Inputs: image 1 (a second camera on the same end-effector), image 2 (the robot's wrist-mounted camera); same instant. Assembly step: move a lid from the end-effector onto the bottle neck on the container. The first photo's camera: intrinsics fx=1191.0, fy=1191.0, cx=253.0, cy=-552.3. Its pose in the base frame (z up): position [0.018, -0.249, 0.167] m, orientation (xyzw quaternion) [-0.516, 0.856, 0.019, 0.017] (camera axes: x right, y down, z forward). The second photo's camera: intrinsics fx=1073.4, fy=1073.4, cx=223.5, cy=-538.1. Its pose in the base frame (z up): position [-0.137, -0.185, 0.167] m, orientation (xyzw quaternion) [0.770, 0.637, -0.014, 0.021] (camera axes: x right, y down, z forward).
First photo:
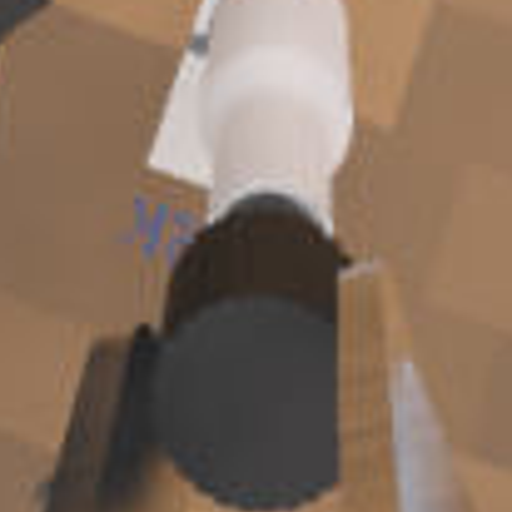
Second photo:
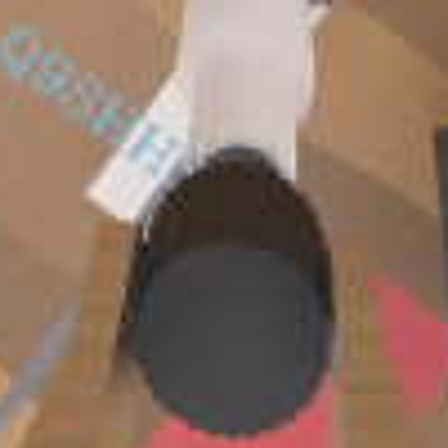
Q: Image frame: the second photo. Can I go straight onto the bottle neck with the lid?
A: Yes. It's lined up and straight, so slide it straight on.
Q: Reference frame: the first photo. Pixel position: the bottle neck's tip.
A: (268, 243)
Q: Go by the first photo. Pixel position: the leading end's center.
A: (264, 305)
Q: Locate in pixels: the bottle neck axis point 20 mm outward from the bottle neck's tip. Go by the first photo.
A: (259, 402)
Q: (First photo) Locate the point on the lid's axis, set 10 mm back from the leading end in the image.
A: (260, 389)
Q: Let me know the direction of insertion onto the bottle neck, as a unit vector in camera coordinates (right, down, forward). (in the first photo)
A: [0.05, -0.01, 1.00]
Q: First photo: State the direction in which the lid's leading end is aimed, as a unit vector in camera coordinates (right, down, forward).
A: [0.05, -0.01, 1.00]
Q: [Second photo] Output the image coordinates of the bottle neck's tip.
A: (239, 192)
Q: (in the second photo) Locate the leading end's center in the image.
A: (236, 249)
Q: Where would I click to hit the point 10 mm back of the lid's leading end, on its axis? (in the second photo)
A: (232, 326)
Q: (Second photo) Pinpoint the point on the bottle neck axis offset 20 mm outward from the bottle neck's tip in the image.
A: (231, 337)
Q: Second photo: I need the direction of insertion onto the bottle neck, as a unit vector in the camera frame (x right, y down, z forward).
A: [0.05, -0.01, 1.00]
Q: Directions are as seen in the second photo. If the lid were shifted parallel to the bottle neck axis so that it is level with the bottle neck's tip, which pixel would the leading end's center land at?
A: (239, 192)
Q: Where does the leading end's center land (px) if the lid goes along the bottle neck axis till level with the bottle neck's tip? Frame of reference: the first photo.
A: (268, 243)
